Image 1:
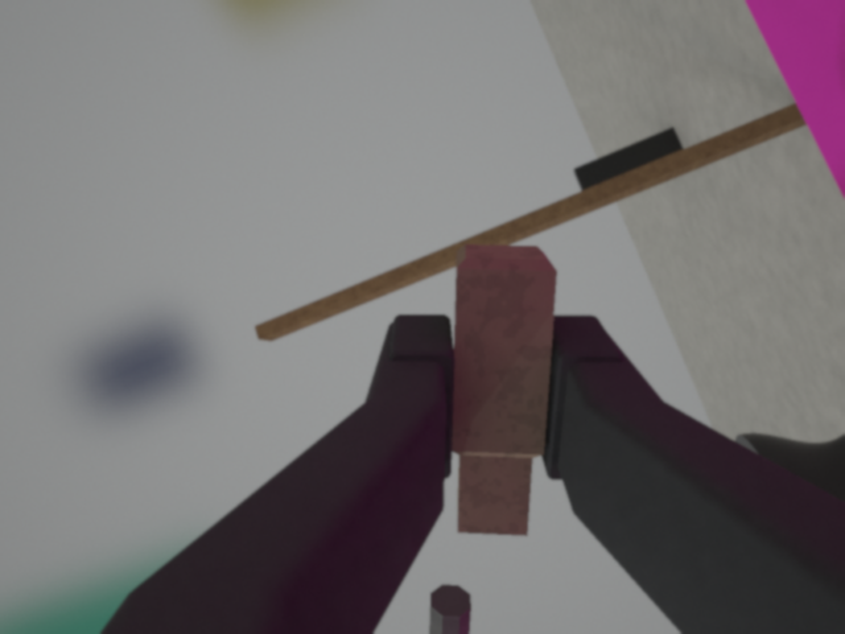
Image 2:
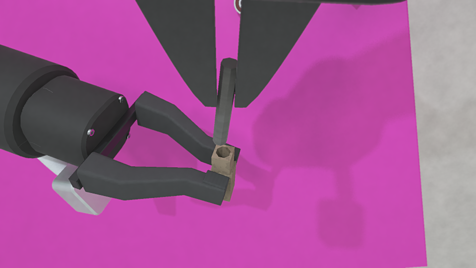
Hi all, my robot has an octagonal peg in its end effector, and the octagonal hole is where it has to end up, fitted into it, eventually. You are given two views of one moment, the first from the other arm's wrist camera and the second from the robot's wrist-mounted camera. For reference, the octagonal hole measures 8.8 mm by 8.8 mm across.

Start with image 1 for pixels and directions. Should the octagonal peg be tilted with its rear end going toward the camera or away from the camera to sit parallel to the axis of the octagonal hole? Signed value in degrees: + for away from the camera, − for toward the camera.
-5

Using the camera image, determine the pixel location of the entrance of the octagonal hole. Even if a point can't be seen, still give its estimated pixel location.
x=490, y=514

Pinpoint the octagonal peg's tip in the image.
x=450, y=600

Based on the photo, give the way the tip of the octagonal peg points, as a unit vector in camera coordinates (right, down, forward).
[0.02, -0.93, -0.36]

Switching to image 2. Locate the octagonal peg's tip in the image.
x=219, y=140

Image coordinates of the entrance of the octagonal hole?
x=223, y=152

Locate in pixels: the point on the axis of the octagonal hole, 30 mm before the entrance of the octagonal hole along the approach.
x=223, y=118

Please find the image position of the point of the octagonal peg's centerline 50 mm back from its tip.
x=229, y=68

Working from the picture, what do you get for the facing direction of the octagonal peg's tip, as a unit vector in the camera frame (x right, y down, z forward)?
[-0.13, 0.65, 0.75]

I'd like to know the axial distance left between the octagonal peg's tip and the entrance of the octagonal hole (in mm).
18.9 mm

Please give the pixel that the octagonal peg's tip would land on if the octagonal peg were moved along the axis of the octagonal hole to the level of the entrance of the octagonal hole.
x=219, y=160

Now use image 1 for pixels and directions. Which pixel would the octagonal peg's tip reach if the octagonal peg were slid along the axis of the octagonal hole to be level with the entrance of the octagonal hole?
x=453, y=513

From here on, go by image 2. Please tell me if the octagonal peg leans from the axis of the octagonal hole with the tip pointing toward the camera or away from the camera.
away

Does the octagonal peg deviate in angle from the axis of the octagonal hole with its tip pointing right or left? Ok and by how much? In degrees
left, 5°

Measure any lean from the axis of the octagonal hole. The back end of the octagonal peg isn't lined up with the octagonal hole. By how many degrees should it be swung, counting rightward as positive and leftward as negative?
-5°
